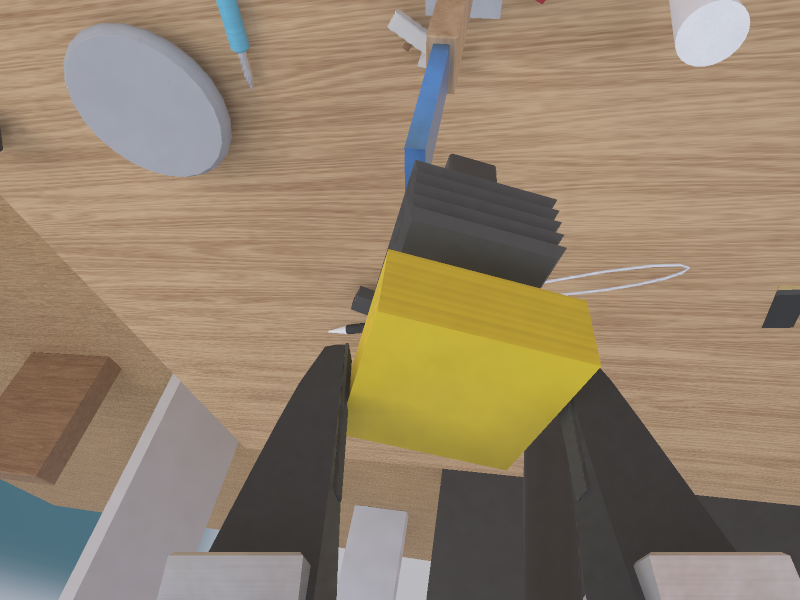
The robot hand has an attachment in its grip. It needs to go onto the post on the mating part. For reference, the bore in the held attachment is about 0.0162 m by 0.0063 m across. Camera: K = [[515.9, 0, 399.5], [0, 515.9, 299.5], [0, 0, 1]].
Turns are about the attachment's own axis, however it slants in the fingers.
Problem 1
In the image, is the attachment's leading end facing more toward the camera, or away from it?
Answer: Away

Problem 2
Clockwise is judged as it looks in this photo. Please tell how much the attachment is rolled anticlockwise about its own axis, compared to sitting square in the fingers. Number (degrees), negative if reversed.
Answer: -15.6

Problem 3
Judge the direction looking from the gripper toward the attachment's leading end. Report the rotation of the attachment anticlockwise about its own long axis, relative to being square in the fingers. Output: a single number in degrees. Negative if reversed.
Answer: -15.6
